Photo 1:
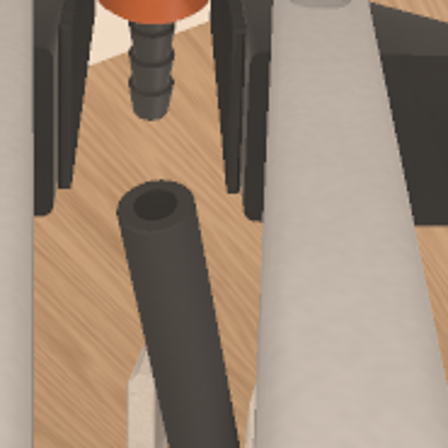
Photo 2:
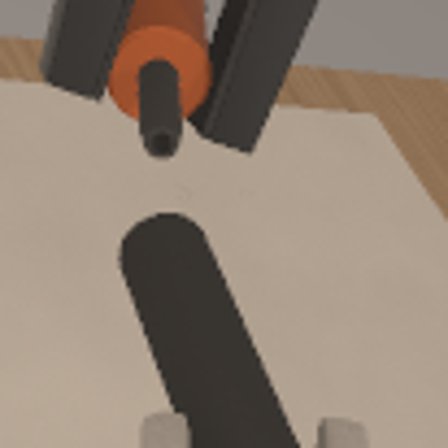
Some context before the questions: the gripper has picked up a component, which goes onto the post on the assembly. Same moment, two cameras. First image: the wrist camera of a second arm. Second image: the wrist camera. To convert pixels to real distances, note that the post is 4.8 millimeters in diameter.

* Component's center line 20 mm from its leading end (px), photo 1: [180, 327]
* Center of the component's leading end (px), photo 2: [162, 251]
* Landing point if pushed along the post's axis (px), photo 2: [158, 169]
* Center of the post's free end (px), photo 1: [150, 108]
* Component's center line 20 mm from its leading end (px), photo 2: [207, 361]
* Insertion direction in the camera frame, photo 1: [0.01, -0.82, -0.57]
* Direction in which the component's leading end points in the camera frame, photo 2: [-0.25, -0.62, 0.74]
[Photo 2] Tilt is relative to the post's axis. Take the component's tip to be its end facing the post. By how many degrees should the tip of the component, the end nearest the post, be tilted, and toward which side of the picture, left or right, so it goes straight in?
10° to the right
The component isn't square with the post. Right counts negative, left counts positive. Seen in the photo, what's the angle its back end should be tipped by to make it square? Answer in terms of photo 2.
10°
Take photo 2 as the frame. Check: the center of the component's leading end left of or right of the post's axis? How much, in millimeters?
0.5 mm left
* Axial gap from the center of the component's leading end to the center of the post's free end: 17.2 mm
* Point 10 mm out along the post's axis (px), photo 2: [164, 189]
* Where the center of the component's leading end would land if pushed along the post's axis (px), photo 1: [158, 90]
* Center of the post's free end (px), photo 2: [161, 143]
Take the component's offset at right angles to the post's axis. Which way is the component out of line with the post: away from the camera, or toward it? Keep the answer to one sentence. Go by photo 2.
It is out of line away from the camera.
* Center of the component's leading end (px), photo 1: [155, 204]
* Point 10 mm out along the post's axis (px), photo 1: [149, 177]
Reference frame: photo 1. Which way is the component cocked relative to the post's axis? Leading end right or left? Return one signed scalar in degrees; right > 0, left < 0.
-10
